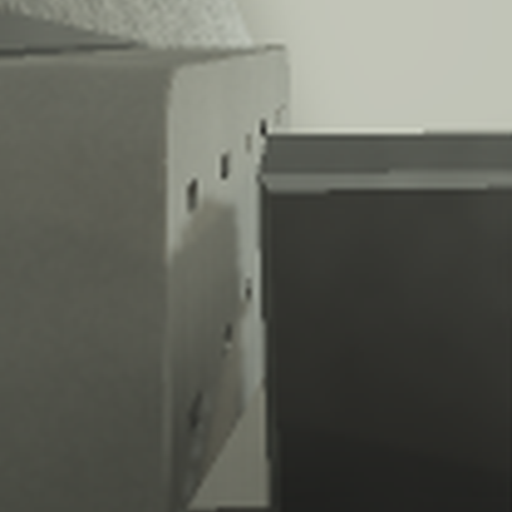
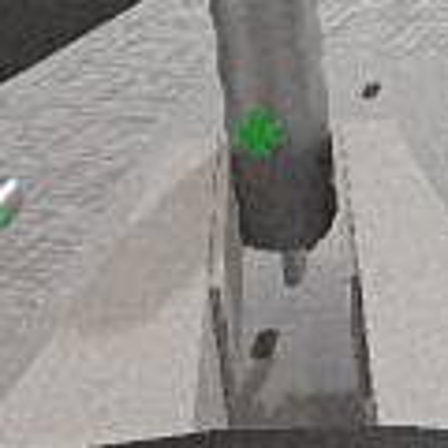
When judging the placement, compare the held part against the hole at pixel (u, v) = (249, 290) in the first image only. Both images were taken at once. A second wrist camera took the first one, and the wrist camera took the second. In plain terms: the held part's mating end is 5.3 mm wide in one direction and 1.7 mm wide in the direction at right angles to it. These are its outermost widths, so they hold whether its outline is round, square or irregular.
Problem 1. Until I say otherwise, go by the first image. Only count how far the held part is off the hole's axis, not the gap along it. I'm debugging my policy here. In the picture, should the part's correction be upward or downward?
Upward
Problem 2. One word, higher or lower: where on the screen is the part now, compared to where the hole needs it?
lower
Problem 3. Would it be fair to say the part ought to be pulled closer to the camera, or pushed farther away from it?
pulled
